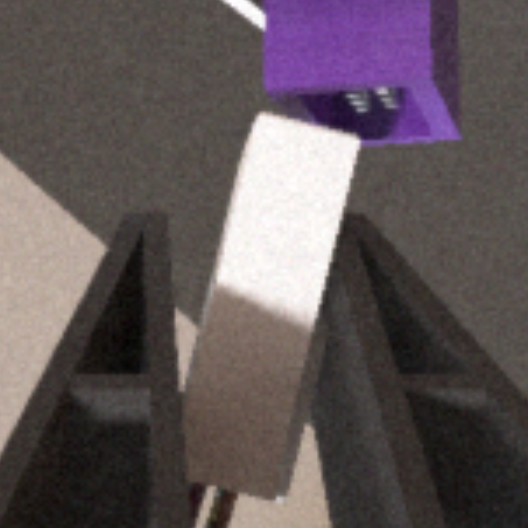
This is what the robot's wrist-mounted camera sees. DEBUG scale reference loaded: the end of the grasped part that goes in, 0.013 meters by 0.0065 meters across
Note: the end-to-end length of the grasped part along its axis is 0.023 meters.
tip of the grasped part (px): (299, 140)
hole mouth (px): (368, 116)
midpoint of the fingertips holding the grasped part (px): (240, 312)
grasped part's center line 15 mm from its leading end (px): (244, 361)
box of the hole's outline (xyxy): [295, 86, 434, 142]
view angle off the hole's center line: 76°
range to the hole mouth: 12.4 cm
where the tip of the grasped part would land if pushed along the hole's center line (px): (299, 101)
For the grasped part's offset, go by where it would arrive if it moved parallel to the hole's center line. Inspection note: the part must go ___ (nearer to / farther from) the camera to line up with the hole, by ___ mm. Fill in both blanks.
Farther from, 4.5 mm
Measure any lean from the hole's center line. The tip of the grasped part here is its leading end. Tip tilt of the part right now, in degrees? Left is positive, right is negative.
-15°
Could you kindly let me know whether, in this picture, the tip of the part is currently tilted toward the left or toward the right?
The tip is tilted toward the right.
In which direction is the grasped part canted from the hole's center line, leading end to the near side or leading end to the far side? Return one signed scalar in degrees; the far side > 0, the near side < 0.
-2
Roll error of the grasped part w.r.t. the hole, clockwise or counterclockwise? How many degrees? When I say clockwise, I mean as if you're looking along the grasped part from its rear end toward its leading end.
17° clockwise
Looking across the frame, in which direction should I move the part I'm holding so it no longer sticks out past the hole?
To the right.
